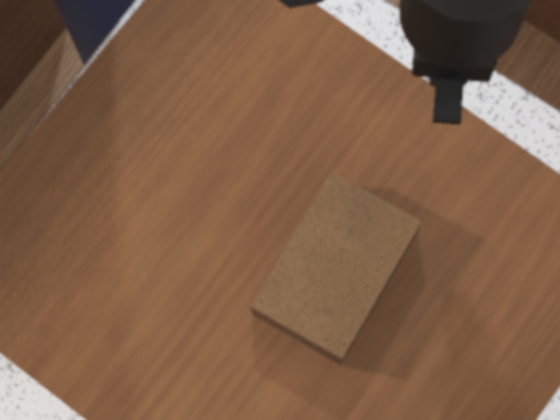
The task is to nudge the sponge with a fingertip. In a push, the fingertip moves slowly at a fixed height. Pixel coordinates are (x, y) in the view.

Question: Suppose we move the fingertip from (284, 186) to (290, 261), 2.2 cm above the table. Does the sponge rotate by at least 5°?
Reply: Yes.

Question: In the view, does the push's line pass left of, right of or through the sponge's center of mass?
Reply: Left of it
